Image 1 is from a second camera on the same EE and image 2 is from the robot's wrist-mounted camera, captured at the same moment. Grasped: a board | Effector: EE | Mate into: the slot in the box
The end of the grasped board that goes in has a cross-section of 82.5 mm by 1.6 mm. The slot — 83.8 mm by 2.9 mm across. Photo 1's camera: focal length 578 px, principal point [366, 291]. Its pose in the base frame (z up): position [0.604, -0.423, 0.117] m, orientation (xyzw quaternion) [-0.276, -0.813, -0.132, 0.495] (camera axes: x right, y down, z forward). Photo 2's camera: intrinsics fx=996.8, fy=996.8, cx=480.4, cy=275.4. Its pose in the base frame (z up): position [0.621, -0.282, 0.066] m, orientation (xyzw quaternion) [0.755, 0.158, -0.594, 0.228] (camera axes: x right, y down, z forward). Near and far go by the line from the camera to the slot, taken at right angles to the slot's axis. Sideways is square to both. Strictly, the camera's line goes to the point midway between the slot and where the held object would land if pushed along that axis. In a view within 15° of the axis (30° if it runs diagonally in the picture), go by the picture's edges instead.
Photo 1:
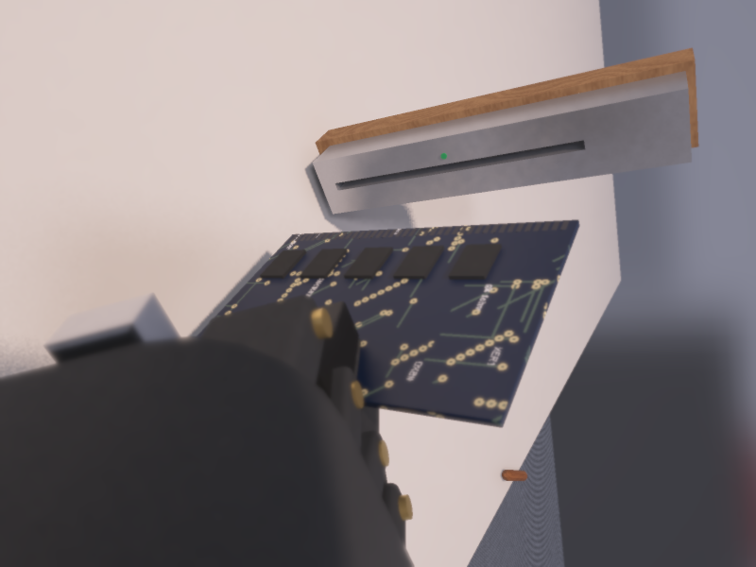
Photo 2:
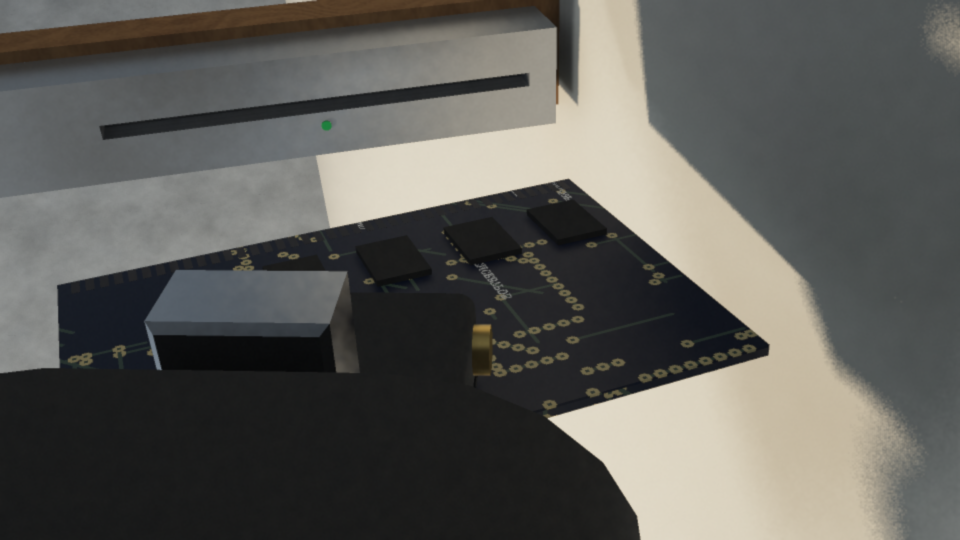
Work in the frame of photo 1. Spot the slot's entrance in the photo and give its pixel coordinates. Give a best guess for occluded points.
[447, 168]

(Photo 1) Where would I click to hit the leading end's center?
[414, 230]

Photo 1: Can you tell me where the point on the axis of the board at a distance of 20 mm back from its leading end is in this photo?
[381, 277]

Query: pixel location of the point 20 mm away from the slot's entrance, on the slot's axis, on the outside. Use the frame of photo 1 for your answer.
[430, 196]

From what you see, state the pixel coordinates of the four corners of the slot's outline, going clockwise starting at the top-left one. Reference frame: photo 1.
[336, 183], [581, 140], [582, 149], [339, 190]

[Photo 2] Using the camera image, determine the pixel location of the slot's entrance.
[323, 105]

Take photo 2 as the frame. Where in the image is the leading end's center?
[332, 231]

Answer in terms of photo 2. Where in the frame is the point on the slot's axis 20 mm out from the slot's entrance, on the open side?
[336, 146]

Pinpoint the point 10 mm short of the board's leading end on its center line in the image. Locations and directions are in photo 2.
[348, 258]

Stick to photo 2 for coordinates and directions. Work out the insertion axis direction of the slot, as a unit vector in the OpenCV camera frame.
[-0.24, -0.51, 0.82]

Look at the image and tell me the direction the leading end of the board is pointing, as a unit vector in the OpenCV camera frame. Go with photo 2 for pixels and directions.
[-0.36, -0.44, 0.82]

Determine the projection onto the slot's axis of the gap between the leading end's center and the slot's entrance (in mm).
45.7

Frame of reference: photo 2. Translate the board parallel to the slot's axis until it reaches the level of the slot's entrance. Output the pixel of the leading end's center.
[304, 121]

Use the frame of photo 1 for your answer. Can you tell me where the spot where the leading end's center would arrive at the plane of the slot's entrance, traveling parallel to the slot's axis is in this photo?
[457, 157]

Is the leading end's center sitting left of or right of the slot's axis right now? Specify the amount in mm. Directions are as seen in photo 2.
4.5 mm left

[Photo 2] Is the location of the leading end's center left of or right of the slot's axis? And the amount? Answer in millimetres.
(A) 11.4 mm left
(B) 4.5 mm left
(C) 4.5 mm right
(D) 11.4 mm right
B

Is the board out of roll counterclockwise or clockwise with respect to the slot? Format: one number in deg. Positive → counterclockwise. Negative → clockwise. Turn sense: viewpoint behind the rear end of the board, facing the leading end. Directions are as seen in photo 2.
0.0

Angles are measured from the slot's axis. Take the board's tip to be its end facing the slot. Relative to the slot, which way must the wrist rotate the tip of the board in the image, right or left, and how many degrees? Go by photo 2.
Right, 7.5 degrees

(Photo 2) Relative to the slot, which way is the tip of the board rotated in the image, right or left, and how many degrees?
Left, 7.5 degrees

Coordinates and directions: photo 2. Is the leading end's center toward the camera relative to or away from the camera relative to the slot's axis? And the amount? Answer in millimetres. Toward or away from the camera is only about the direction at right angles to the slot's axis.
2.3 mm away

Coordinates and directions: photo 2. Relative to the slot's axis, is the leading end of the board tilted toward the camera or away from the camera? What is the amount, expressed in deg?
2.1° away

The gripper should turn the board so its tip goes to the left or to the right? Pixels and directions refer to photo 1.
So the tip goes to the left.

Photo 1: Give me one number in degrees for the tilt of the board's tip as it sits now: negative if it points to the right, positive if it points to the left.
-3.1°

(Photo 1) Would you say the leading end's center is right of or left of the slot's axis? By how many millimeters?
1.1 mm right

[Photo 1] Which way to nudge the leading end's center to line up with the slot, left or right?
left
